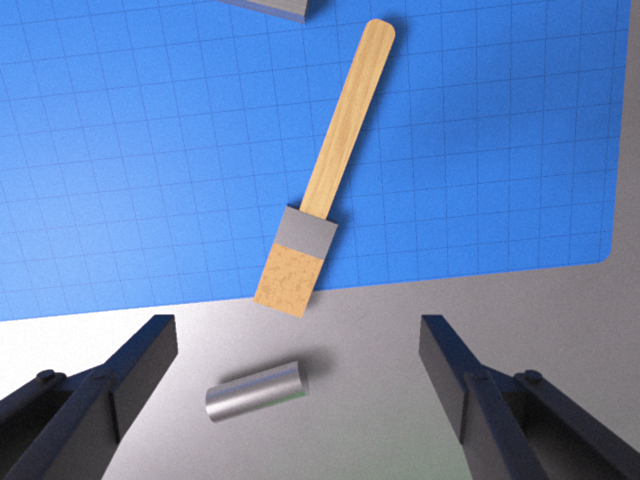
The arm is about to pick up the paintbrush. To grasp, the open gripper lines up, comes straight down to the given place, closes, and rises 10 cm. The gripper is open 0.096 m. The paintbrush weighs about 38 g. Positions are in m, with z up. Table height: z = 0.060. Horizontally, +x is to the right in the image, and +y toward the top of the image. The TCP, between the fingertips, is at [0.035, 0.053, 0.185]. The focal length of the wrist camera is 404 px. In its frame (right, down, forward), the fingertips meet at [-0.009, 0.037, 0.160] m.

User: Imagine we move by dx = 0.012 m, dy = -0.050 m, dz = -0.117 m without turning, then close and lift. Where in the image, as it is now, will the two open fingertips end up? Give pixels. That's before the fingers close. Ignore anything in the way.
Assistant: [256, 319] and [392, 319]

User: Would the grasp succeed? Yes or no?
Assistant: No
